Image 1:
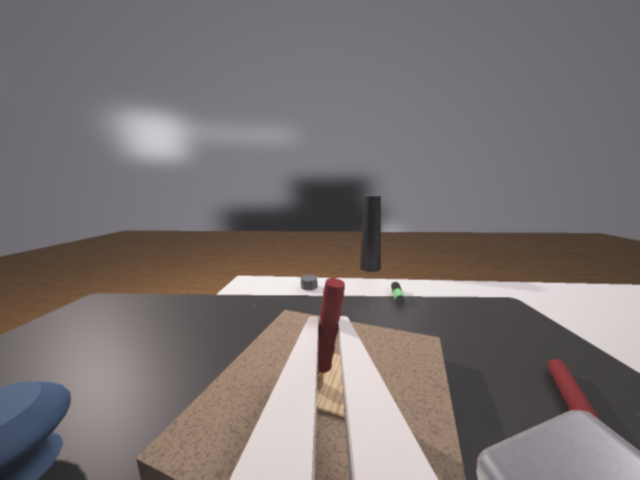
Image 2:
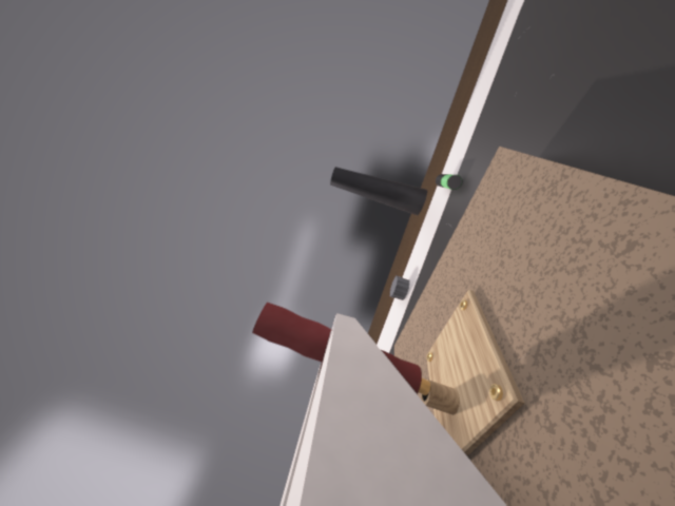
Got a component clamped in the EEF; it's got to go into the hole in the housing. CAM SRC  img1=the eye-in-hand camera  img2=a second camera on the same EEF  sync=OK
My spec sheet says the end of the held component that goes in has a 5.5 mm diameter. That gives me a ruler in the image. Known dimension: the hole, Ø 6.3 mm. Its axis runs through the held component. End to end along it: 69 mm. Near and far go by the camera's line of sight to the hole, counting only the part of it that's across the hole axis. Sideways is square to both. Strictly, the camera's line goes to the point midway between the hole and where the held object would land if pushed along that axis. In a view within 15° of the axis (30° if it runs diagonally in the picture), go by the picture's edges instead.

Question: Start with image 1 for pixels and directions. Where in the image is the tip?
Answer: (321, 371)

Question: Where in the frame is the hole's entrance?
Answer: (316, 371)

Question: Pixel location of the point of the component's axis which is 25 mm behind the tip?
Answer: (325, 342)

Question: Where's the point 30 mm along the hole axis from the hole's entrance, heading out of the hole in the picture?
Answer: (316, 333)

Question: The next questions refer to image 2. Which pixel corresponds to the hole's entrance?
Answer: (425, 392)

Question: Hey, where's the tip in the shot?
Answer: (426, 387)

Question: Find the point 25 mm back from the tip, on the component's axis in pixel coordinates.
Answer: (368, 363)

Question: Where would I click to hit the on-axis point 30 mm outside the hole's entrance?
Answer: (353, 367)

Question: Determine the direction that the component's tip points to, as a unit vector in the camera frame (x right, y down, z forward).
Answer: [0.91, 0.41, 0.06]

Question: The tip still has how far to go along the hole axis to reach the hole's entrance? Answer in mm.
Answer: 1.2 mm

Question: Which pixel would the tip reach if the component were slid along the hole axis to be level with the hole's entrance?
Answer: (429, 388)

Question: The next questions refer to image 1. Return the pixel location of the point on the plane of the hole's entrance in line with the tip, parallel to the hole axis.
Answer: (321, 373)

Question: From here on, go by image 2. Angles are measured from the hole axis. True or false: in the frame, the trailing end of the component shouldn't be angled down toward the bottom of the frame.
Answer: False

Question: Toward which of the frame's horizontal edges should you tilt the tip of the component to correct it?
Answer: Toward the top edge

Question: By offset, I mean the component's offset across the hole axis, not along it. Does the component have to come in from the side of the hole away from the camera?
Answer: No

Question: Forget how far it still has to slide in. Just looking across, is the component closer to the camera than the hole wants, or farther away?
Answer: closer

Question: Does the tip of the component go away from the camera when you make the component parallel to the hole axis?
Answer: No

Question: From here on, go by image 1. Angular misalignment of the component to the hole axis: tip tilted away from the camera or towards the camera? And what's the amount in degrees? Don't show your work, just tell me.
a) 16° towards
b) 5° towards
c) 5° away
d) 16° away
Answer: c

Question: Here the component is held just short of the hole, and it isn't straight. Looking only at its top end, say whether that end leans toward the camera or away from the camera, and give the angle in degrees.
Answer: Toward the camera, 5°
